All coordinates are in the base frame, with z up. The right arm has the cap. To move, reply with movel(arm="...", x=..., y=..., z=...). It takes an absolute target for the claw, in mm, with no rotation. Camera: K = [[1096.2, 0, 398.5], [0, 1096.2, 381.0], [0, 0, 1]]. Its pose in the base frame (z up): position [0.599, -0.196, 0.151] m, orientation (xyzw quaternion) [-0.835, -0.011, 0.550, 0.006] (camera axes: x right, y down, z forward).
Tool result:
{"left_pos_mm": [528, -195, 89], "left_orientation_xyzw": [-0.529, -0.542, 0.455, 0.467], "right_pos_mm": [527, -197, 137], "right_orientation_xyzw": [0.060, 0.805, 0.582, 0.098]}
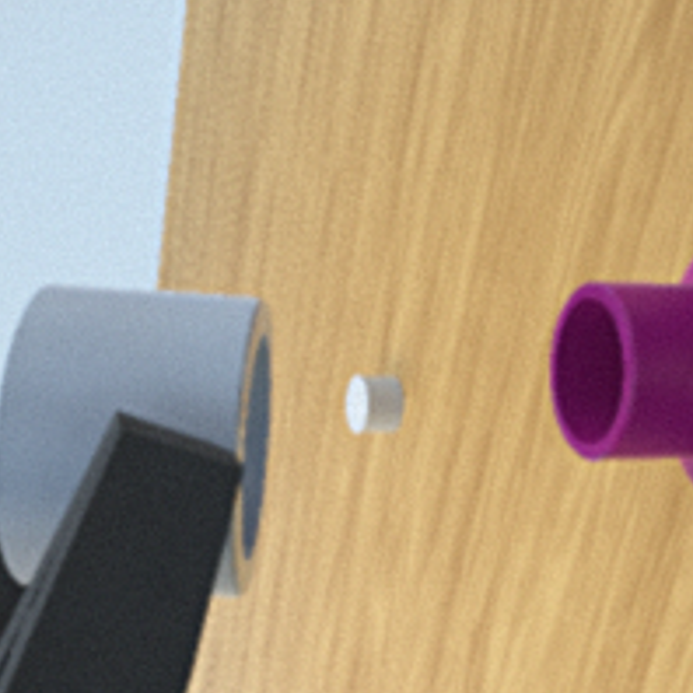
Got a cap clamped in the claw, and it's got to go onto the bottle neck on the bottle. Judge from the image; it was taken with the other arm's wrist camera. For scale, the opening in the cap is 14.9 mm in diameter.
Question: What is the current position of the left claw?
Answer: [528, -195, 89]
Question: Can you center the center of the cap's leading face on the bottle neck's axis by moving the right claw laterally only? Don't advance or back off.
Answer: movel(arm="right", x=526, y=-192, z=137)
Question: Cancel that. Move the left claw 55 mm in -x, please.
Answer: movel(arm="left", x=473, y=-195, z=89)
